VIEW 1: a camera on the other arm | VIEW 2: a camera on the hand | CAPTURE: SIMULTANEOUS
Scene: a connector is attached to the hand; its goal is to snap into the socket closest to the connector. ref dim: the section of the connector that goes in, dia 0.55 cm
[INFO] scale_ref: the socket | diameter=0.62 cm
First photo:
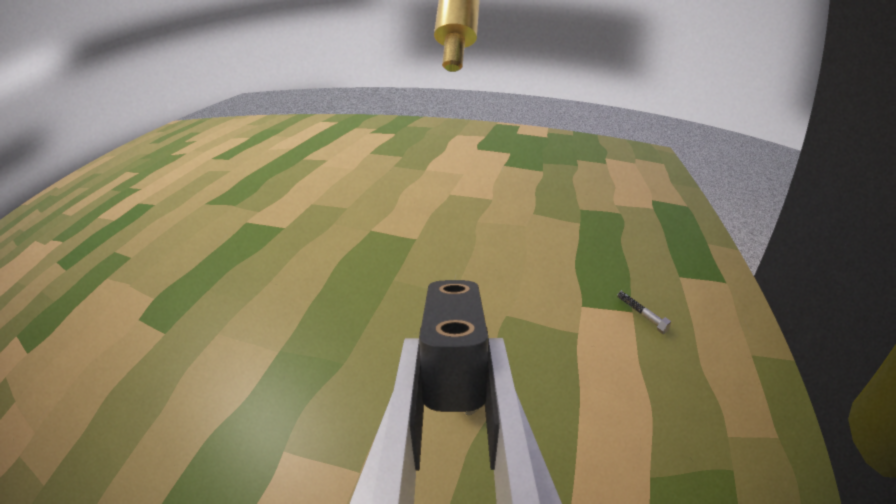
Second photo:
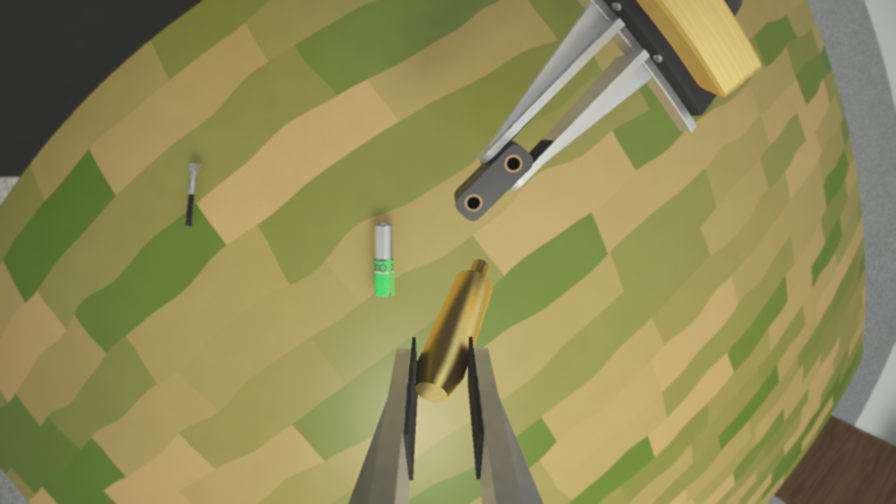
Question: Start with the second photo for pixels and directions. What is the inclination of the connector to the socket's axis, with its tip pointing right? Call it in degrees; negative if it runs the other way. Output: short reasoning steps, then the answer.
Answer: Tip at [480, 264]
50 mm back along its center line: [431, 391]
If it were straight, that would be at [504, 367]
The difference has a component of 79.3 px left
At about 4.58 px/mm, that's 79.3 / 4.58 = 17.3 mm
Its rear end leans asin(17.3 / 50) = 20° that way, so its tip points right
So: 20
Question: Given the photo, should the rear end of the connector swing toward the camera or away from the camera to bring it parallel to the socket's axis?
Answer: toward
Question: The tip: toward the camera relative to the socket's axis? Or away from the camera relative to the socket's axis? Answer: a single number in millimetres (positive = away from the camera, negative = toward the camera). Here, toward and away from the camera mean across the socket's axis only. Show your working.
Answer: The second photo: tip at [480, 264], socket at [473, 203]
The first photo: tip at [452, 68], socket at [454, 288]
Let g be the gap along the axis, d the offset away from the second photo's camera, and s the offset to the right in the second photo
s ≈ -3.2 mm
In the second photo it looks 19.4 mm out along the axis: 0.3 g + 0.95 d + 0.03 s = 19.4
In the first photo it looks 57.1 mm out along the axis: 0.94 g + 0.17 d - 0.28 s = 57.1
Solving: g = 59.5 mm, d = 1.7 mm
So: 1.7
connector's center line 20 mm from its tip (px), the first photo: [457, 12]
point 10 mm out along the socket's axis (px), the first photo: [454, 253]
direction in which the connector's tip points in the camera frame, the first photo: [-0.08, 0.99, -0.11]
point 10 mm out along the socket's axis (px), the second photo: [475, 209]
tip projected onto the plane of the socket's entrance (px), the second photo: [467, 209]
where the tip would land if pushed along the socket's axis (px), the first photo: [454, 284]
